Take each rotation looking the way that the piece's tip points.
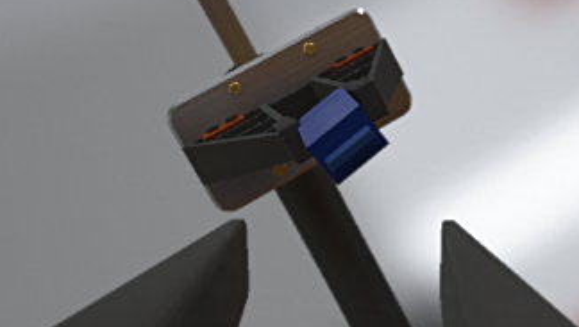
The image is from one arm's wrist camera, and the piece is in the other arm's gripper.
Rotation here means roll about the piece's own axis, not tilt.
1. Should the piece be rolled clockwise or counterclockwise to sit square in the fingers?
counterclockwise
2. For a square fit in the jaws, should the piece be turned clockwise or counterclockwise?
counterclockwise
